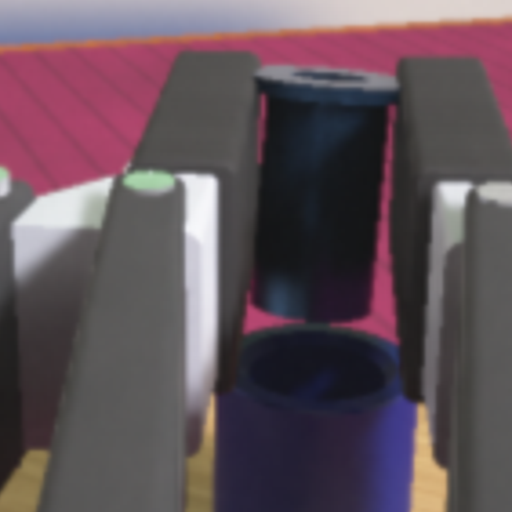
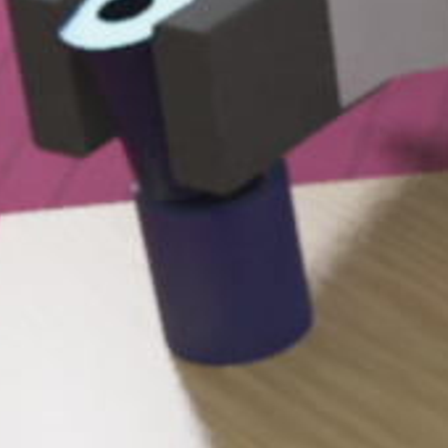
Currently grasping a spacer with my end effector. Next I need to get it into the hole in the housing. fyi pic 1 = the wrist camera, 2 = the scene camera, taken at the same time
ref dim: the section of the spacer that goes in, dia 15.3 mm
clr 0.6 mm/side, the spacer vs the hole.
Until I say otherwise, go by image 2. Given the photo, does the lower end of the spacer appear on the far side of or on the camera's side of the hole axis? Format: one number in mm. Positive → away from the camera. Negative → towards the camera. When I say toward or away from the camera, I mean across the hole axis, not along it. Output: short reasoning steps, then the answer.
Image 2: tip at (183, 171), hole at (209, 176)
Image 1: tip at (310, 305), hole at (317, 363)
Let g be the gap along the axis, d the offset away from image 2's camera, and s the offset to the right in image 2
s ≈ -3.8 mm
In image 2 it looks 1.6 mm out along the axis: 0.89 g + 0.45 d = 1.6
In image 1 it looks 7.1 mm out along the axis: 0.9 g - 0.32 d - 0.3 s = 7.1
Solving: g = 4.6 mm, d = -5.6 mm
So: -5.6
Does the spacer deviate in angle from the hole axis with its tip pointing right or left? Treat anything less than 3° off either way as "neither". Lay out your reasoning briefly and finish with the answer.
Tip at (183, 171)
20 mm back along its center line: (143, 58)
If it were straight, that would be at (158, 50)
The difference has a component of 16.4 px left
At about 6.76 px/mm, that's 16.4 / 6.76 = 2.4 mm
Its rear end leans asin(2.4 / 20) = 7° that way, so its tip points right
So: right
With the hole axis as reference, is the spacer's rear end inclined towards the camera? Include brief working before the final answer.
Tip at (183, 171)
20 mm back along its center line: (143, 58)
If it were straight, that would be at (158, 50)
The difference has a component of 4.0 px towards the camera
At about 2.88 px/mm, that's 4.0 / 2.88 = 1.4 mm
Its rear end leans asin(1.4 / 20) = 4° that way, so its tip points away from the camera
So: yes
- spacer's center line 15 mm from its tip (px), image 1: (320, 187)
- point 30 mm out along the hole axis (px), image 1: (327, 124)
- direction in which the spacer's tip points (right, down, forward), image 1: [-0.07, 0.99, 0.16]
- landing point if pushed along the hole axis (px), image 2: (188, 198)
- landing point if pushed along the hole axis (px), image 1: (309, 339)
